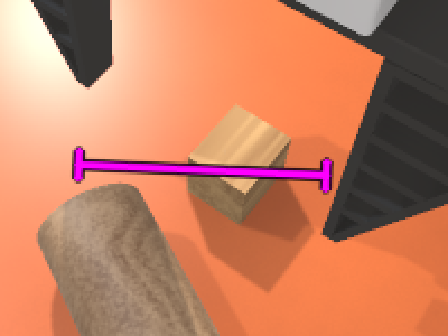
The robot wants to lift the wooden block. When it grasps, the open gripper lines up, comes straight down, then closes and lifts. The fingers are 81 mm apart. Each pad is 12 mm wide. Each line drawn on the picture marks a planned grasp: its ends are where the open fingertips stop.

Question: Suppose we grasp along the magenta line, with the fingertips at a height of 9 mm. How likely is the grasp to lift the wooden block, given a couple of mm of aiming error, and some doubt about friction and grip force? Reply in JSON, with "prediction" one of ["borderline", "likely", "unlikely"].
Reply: {"prediction": "likely"}
